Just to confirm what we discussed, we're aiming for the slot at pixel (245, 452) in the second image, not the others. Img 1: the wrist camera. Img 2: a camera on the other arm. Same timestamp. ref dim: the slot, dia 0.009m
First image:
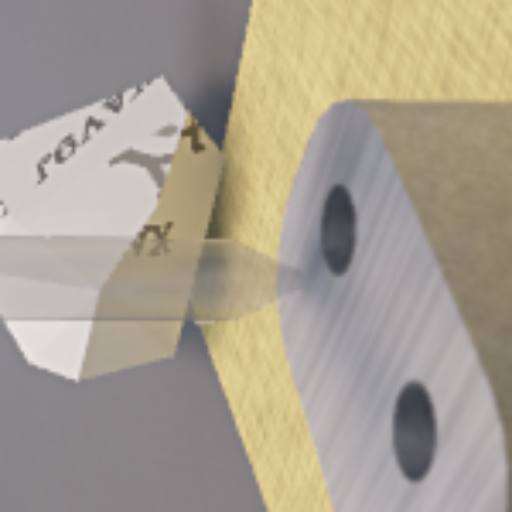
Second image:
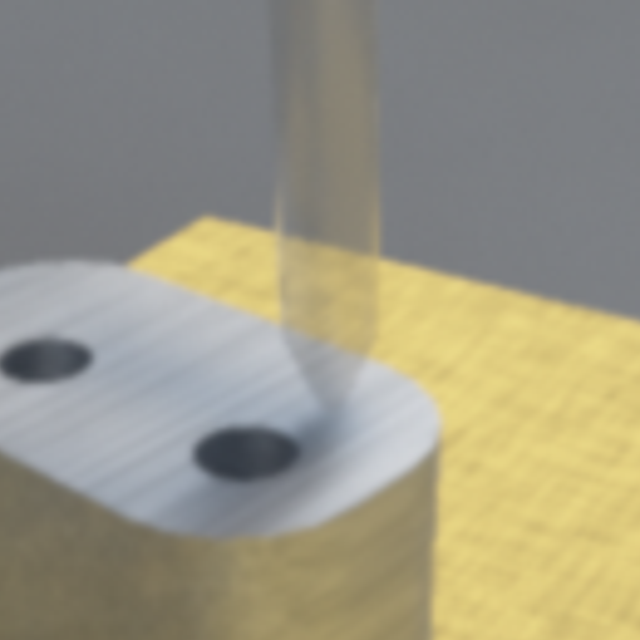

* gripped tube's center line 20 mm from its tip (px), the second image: [327, 191]
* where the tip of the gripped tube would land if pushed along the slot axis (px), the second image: [331, 417]
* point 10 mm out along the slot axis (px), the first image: [244, 230]
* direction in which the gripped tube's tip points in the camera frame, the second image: [0.07, 0.91, 0.41]
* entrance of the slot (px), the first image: [338, 229]
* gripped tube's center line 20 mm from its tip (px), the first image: [114, 279]
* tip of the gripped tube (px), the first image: [299, 280]
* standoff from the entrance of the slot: 1.1 mm
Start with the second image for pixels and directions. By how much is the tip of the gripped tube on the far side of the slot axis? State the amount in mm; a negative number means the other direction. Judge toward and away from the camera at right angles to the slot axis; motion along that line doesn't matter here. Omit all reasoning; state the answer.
5.6
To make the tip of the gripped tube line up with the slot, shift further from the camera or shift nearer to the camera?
nearer
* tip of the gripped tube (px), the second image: [331, 406]
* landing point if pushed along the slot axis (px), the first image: [309, 280]
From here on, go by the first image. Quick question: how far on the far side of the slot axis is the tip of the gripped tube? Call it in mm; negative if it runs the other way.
7.6
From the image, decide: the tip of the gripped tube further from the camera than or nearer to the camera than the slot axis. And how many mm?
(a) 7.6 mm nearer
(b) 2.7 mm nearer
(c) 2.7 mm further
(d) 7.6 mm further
d
